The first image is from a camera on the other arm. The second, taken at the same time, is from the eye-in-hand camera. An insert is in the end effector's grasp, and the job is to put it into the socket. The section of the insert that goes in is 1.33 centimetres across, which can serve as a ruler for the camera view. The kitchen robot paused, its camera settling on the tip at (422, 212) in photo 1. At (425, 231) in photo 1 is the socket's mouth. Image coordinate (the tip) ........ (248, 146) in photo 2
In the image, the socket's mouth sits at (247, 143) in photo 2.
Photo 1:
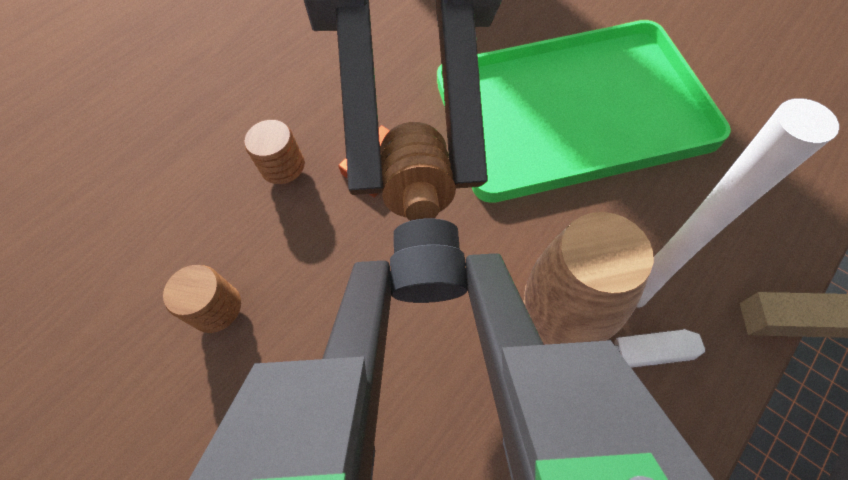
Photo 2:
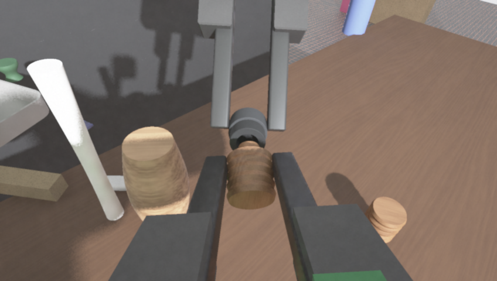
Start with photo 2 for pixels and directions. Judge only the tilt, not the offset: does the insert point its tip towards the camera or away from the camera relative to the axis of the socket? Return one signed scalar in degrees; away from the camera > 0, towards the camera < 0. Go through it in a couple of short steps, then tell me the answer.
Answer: If it were straight, the insert would be seen about 38° from end-on
It's seen about 55° from end-on
Its back end leans 55 - 38 = 17° away from the camera, so its tip points towards the camera
=> -17
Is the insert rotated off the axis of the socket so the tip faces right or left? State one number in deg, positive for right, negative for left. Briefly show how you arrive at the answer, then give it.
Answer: Tip at (248, 146)
30 mm back along its center line: (251, 189)
If it were straight, that would be at (248, 180)
The difference has a component of 3.4 px right
At about 1.77 px/mm, that's 3.4 / 1.77 = 1.9 mm
Its back end leans asin(1.9 / 30) = 4° that way, so its tip points left
=> -4
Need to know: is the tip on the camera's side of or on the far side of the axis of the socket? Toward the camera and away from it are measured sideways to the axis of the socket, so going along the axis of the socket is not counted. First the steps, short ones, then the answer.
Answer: Photo 2: tip at (248, 146), socket at (247, 143)
Photo 1: tip at (422, 212), socket at (425, 231)
Let g be the gap along the axis, d the offset away from photo 2's camera, and s the offset to the right in photo 2
s ≈ 0.9 mm
In photo 2 it looks 2.3 mm out along the axis: 0.61 g + 0.79 d = 2.3
In photo 1 it looks 7.1 mm out along the axis: 0.93 g - 0.38 d + 0.01 s = 7.1
Solving: g = 6.7 mm, d = -2.3 mm
=> Camera's side
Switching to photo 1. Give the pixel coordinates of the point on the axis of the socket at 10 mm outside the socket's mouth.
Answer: (424, 206)
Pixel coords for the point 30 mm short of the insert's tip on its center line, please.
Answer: (413, 157)
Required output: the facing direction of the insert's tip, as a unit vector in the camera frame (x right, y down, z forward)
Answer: [0.13, 0.78, -0.61]
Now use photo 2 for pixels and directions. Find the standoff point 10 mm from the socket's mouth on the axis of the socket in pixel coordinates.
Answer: (247, 152)
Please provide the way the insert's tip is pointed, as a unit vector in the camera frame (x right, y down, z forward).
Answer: [-0.05, -0.81, 0.59]
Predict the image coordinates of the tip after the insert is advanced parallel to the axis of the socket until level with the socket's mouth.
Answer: (248, 140)
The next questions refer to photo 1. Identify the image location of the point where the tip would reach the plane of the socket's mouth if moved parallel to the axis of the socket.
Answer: (423, 228)
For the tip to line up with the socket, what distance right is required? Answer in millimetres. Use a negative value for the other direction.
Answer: 0.8
